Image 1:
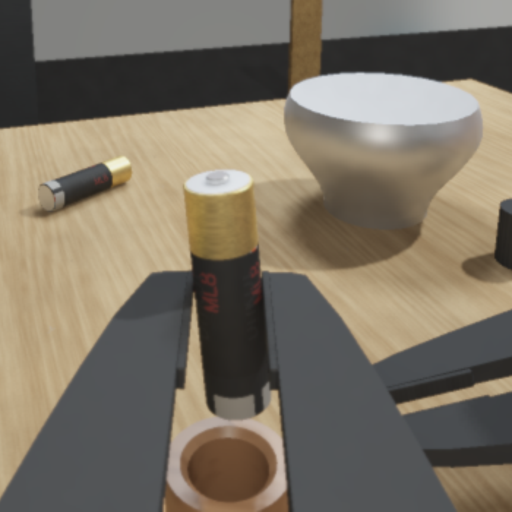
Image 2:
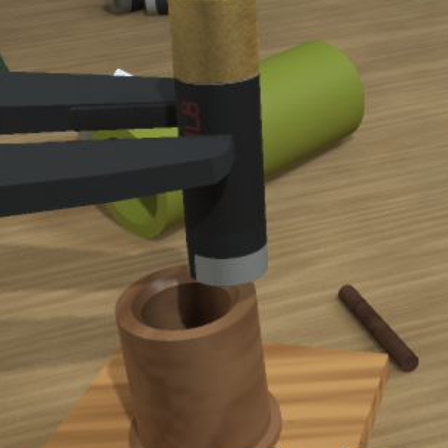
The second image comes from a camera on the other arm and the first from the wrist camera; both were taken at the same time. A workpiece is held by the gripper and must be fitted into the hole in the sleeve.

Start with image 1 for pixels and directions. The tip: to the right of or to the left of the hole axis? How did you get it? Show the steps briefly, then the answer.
Tip at (238, 399), hole at (228, 461)
Gap along the axis ≈ 7.4 mm
Pushed straight in, it lands at (238, 428)
Its miss has a component of 9.3 px to the right
Scale that way ≈ 4.71 px/mm
Offset = 9.3 / 4.71 = 2.0 mm
Answer: Right
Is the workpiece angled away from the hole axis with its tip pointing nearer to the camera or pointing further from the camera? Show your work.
If it were straight, the workpiece would be seen about 51° from end-on
It's seen about 54° from end-on
Its top leans 54 - 51 = 3° further from the camera, so its tip points nearer to the camera
Answer: Nearer
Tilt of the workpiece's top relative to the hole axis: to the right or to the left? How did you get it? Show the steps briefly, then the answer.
Tip at (238, 399)
50 mm back along its center line: (217, 181)
If it were straight, that would be at (241, 184)
The difference has a component of 23.8 px to the left
At about 4.98 px/mm, that's 23.8 / 4.98 = 4.8 mm
Its top leans asin(4.8 / 50) = 6° that way, so its tip points to the right
Answer: Left
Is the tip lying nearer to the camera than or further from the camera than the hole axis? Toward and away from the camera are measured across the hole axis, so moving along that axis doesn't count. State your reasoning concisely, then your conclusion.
Image 1: tip at (238, 399), hole at (228, 461)
Image 2: tip at (228, 270), hole at (185, 299)
Let g be the gap along the axis, d the offset away from image 1's camera, and s the offset to the right in image 1
s ≈ 2.0 mm
In image 1 it looks 11.8 mm out along the axis: 0.73 g + 0.68 d - 0.01 s = 11.8
In image 2 it looks 8.4 mm across the axis (right is positive): 0.95 d - 0.3 s = 8.4
Solving: g = 7.4 mm, d = 9.5 mm
Answer: Further
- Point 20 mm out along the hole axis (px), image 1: (229, 377)
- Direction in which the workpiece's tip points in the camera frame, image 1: [0.09, 0.98, 0.20]
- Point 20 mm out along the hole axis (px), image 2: (170, 203)
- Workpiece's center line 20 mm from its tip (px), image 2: (222, 165)
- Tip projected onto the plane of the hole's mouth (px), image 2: (233, 304)
